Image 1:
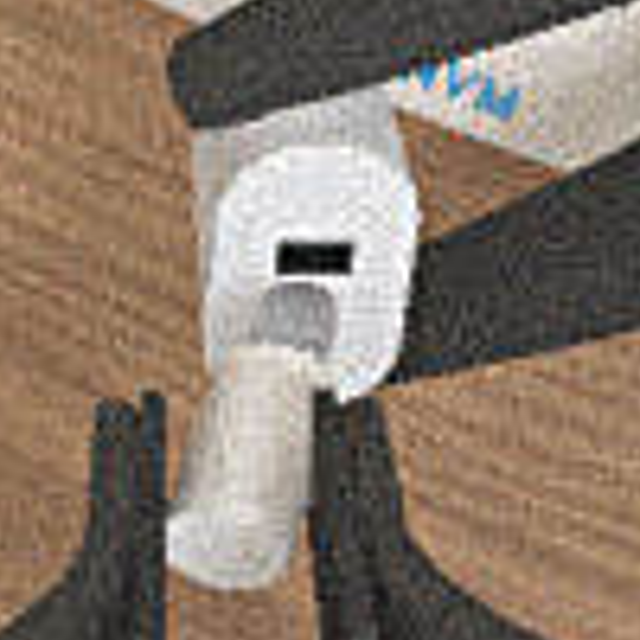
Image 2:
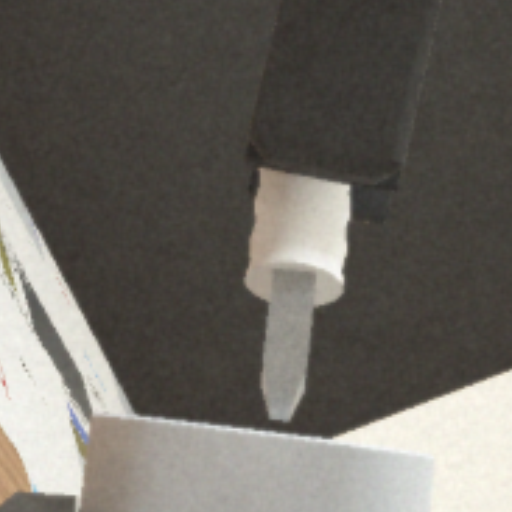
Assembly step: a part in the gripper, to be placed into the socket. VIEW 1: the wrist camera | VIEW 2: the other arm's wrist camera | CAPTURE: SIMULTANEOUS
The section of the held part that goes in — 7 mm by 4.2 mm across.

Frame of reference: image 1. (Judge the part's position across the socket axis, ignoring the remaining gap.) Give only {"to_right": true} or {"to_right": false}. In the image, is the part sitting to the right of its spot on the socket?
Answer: {"to_right": false}
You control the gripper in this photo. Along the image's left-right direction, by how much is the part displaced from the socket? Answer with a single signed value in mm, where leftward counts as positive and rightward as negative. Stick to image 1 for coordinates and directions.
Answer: +1.3 mm
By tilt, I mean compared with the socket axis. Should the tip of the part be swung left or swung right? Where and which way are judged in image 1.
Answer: It should be swung left.
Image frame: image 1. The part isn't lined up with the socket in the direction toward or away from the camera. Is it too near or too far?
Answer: Too far
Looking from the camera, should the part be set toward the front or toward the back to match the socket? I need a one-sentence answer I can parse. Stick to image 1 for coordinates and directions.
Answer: It should be set toward the front.
